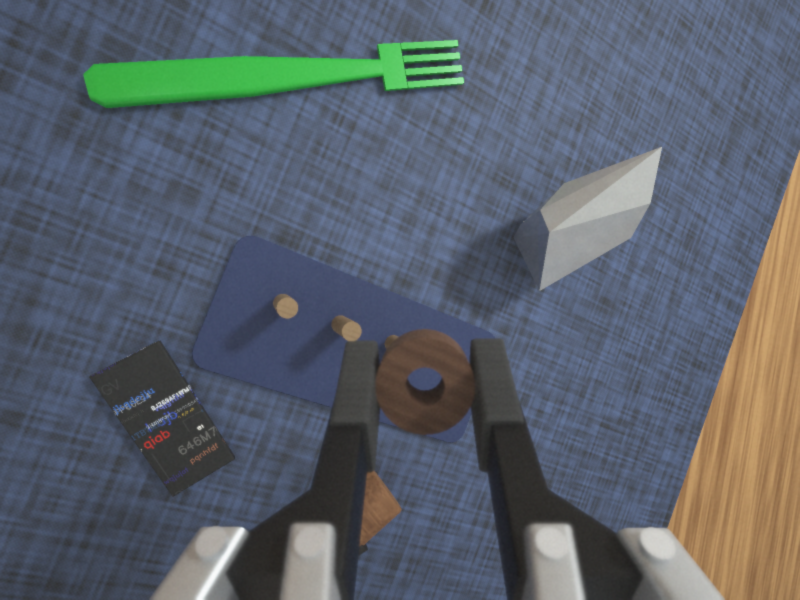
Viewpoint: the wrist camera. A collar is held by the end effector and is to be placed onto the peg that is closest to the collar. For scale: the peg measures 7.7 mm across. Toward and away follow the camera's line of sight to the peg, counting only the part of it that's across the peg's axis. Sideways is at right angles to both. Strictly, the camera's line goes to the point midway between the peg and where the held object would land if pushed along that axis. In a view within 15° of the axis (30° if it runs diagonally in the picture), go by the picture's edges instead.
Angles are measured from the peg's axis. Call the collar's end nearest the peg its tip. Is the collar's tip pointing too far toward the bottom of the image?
No

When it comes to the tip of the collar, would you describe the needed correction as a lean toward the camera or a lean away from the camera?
Toward

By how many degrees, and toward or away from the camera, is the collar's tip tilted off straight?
17 degrees, away from the camera.

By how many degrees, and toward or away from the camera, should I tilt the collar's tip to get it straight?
17 degrees, toward the camera.

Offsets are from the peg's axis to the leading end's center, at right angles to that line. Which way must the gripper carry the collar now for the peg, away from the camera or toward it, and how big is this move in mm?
Toward the camera, 4.0 mm.

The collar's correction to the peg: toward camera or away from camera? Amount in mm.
Toward camera, 4.0 mm.
